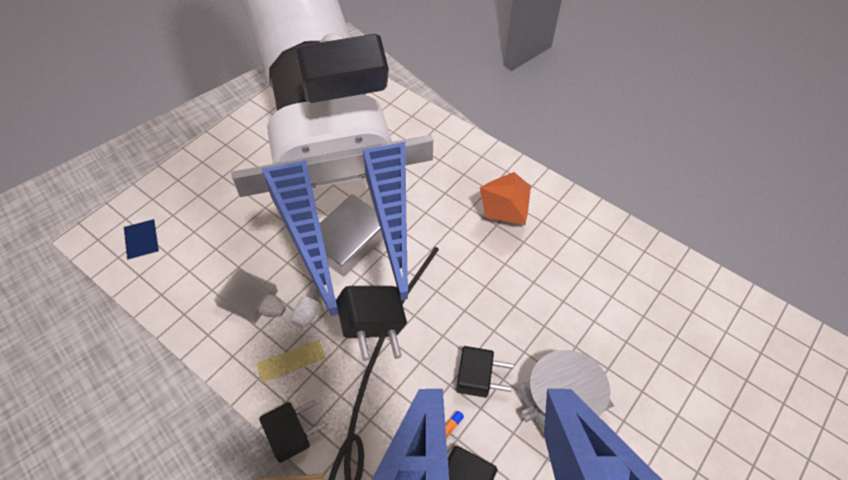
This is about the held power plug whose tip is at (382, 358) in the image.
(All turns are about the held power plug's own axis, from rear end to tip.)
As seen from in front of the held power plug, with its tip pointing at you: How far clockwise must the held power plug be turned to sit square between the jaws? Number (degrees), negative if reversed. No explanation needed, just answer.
-24

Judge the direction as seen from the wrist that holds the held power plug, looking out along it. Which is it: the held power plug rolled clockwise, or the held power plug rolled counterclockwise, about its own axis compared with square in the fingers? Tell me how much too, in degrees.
Counterclockwise, 24°

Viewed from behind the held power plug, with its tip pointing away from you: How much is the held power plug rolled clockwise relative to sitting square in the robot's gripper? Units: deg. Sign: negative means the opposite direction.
-24

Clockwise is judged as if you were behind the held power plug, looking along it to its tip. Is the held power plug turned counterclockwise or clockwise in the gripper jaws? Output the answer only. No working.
Counterclockwise
